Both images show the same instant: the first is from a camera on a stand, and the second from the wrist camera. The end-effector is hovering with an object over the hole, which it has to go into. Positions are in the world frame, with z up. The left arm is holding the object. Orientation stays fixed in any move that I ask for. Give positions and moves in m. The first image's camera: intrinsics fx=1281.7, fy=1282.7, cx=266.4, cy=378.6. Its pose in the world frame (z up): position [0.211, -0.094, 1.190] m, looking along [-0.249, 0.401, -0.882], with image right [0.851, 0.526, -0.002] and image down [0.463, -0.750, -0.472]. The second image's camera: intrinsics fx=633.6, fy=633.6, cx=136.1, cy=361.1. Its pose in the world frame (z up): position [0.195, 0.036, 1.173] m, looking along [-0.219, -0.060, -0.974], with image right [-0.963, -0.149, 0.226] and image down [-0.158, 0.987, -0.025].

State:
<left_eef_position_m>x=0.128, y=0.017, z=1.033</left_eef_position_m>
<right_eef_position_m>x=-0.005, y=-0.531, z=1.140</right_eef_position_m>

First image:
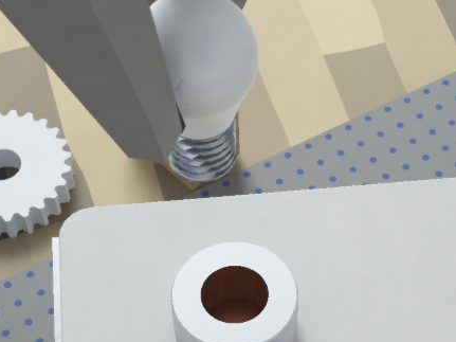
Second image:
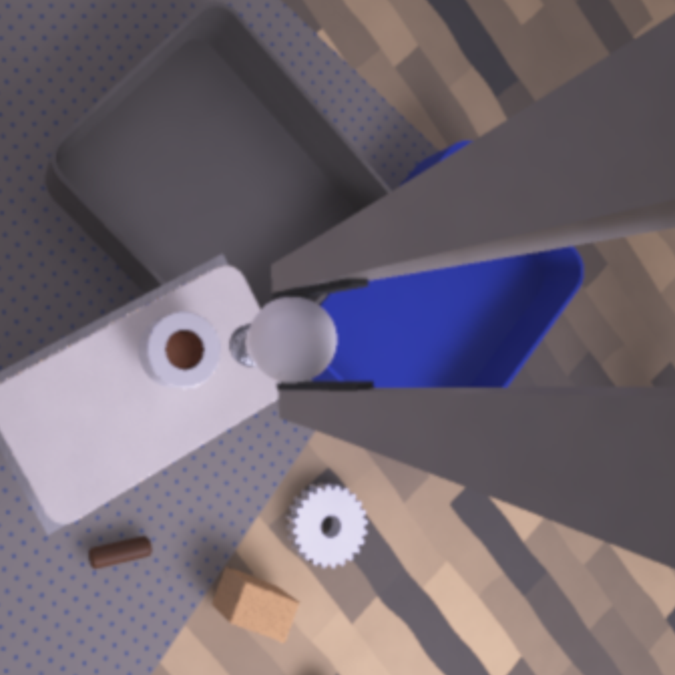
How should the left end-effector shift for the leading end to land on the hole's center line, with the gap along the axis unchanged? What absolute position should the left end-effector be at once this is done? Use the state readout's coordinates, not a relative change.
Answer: x=0.133, y=0.017, z=1.033

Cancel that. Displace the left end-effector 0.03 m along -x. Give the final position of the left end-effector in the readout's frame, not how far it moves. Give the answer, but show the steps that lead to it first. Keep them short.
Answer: Now at x=0.128, y=0.017, z=1.033
Move by x=-0.030, y=0.000, z=0.000
x: 0.128 - 0.030 = 0.098
y: 0.017 + 0.000 = 0.017
z: 1.033 + 0.000 = 1.033
=> x=0.098, y=0.017, z=1.033
